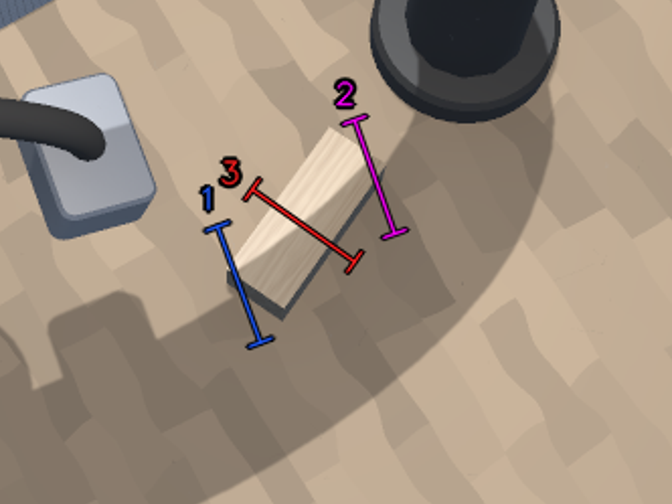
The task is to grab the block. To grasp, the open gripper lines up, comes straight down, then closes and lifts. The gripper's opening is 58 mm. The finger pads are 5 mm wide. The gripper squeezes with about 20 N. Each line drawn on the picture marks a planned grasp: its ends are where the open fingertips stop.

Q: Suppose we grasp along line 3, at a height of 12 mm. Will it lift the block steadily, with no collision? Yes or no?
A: Yes
